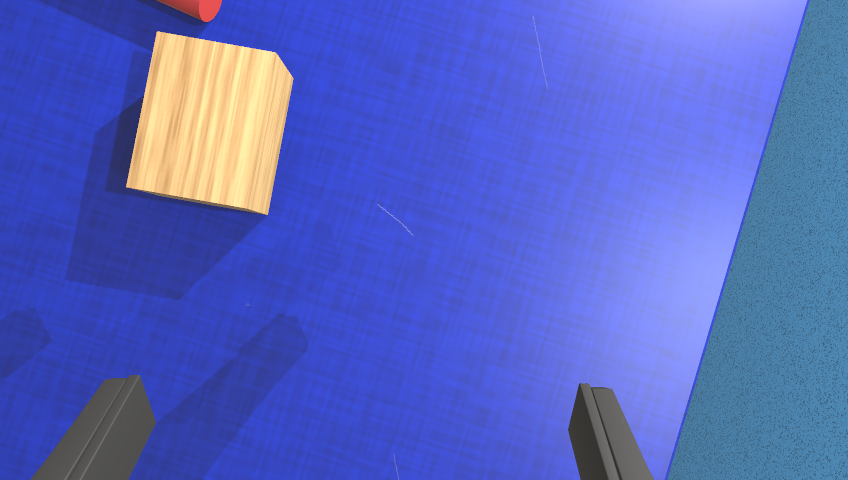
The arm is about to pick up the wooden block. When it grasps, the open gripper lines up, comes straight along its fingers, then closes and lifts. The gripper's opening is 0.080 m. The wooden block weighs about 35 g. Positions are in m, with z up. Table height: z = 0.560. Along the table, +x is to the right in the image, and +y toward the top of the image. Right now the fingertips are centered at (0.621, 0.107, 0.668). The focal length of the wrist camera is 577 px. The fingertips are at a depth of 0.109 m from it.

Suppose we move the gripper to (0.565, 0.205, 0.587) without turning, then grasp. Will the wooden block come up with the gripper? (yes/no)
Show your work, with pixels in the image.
Open fingertips: (98, 45) and (337, 51)
Their height above the table: 0.027 m
Way in: clear.
The fingers overlap it by 0.005 m from their tips.
Width at the pads: 0.041 m
Once gripped, the pads press on it about 5° from head-on.
Weight: about 35 g
Center of mass: (215, 128)
The pads can hold that.
Answer: yes
